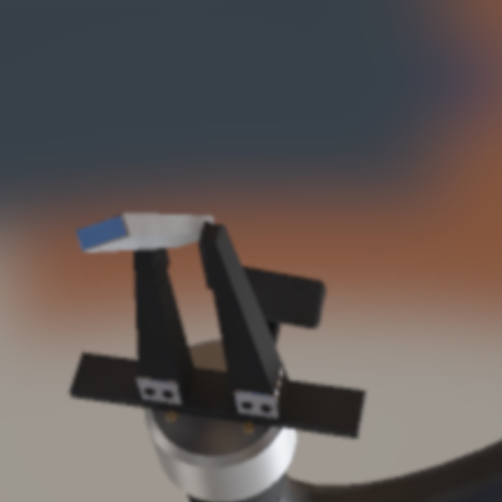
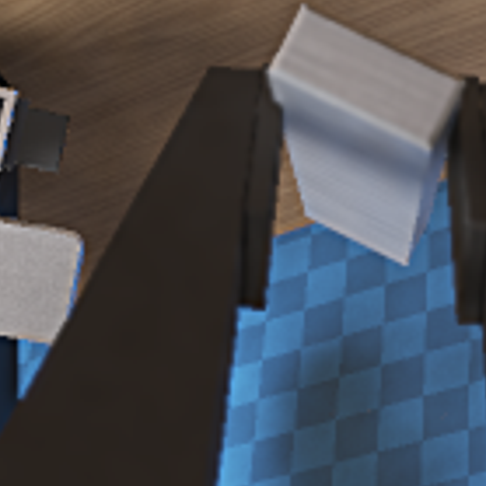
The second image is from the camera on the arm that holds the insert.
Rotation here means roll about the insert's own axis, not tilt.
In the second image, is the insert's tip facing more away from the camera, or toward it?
Away

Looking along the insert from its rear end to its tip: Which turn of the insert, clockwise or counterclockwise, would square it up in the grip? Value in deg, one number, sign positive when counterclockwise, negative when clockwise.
23

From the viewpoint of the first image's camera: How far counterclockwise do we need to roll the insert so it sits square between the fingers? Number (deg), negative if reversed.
-23

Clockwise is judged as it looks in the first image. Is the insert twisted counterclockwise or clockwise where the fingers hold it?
Counterclockwise

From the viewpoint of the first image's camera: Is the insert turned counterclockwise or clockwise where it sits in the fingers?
Counterclockwise
